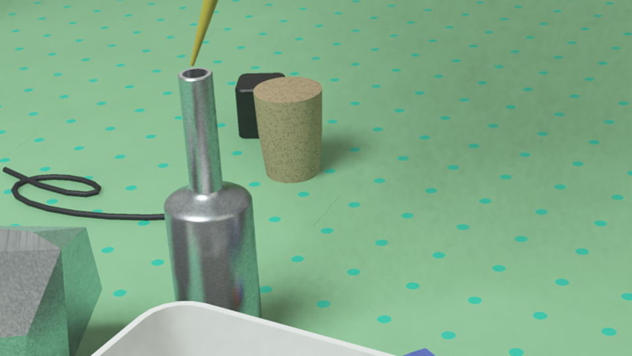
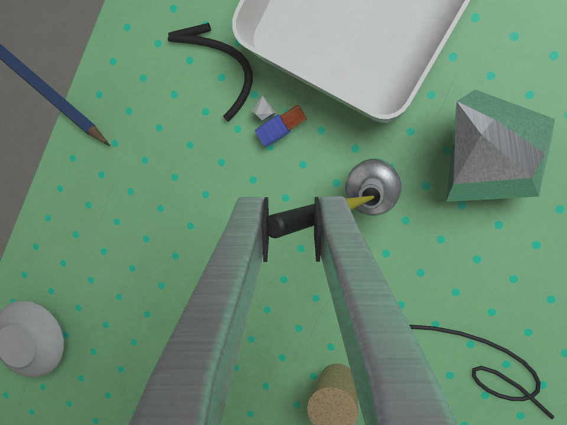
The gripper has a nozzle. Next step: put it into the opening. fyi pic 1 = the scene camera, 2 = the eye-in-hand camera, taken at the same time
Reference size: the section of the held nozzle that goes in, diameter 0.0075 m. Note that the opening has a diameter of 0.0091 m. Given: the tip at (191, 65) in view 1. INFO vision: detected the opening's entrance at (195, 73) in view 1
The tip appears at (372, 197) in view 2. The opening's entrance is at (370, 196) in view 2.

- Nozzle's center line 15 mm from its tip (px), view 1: (203, 26)
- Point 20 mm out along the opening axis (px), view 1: (189, 19)
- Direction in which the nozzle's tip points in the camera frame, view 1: [-0.30, 0.86, 0.40]
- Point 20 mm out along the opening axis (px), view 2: (370, 201)
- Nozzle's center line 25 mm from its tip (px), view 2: (351, 203)
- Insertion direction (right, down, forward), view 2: [0.19, -0.13, 0.97]
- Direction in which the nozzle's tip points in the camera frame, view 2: [0.52, -0.14, 0.84]
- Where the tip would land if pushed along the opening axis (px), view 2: (372, 196)
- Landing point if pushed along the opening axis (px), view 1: (192, 73)
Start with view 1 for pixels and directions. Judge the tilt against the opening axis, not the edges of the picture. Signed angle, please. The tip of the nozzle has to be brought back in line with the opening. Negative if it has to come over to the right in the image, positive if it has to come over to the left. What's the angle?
-20°
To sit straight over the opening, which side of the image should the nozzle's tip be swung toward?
Right
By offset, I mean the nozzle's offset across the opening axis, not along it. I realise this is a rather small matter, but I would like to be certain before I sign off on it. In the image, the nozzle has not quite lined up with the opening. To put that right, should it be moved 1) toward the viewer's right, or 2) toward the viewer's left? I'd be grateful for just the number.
1
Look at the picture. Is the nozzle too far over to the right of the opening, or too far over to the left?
left
